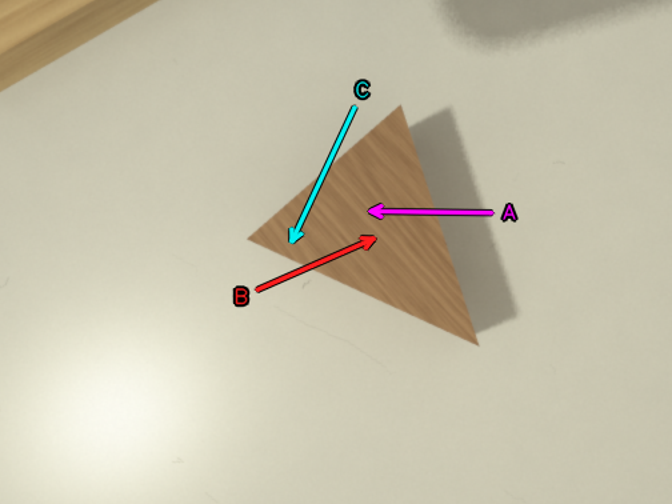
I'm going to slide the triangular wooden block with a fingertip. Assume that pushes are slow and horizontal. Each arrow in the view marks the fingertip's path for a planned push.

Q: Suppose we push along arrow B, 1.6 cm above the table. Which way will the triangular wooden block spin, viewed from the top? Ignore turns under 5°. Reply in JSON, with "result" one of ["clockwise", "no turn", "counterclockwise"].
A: {"result": "clockwise"}
